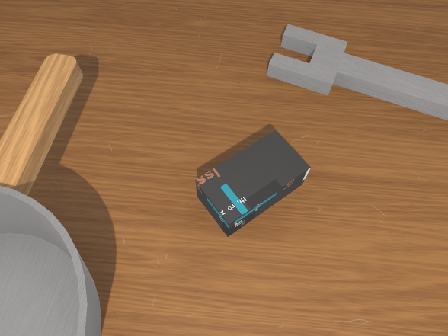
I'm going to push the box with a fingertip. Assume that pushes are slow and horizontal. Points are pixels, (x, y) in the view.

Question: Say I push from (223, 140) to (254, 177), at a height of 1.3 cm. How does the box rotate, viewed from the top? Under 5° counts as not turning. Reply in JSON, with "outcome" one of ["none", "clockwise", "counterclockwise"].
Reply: {"outcome": "clockwise"}
